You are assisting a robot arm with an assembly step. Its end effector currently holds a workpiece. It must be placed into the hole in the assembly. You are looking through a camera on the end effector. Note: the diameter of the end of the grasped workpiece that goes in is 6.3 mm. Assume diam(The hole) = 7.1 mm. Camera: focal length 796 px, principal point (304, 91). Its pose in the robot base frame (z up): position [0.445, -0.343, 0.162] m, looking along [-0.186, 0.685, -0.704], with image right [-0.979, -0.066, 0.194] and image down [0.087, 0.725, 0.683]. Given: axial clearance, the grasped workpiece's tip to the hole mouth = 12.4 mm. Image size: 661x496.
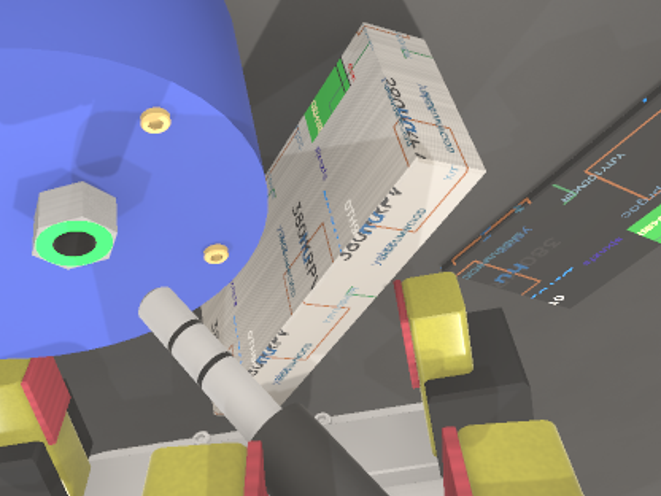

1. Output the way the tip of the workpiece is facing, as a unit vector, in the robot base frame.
[0.51, 0.10, -0.86]
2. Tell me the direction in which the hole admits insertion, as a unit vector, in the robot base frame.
[0.00, 0.00, -1.00]
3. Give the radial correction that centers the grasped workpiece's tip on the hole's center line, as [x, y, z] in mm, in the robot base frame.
[12.0, -0.3, 0.0]
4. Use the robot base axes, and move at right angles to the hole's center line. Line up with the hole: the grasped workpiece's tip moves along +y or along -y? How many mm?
0 mm
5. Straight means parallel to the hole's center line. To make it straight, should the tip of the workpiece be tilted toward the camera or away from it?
The tip should be tilted 9° toward the camera.
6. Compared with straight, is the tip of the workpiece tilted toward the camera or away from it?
The tip is tilted 9° away from the camera.
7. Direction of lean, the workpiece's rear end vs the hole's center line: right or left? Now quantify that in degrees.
30° right
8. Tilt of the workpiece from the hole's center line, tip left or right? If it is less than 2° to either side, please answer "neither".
left
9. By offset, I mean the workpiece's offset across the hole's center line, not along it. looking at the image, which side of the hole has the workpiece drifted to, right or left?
right
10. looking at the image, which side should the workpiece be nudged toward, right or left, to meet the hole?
left
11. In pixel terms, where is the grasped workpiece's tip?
(152, 299)
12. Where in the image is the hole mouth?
(74, 243)
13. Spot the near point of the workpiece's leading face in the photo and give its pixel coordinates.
(151, 290)
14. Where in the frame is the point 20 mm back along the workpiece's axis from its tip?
(229, 385)
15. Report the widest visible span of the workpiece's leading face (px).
29
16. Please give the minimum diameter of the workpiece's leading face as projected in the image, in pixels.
15
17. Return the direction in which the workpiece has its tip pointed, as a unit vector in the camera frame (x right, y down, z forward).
[-0.67, -0.47, 0.58]
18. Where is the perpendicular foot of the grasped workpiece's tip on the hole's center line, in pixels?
(74, 309)
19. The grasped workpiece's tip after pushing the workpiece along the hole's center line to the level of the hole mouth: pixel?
(147, 236)
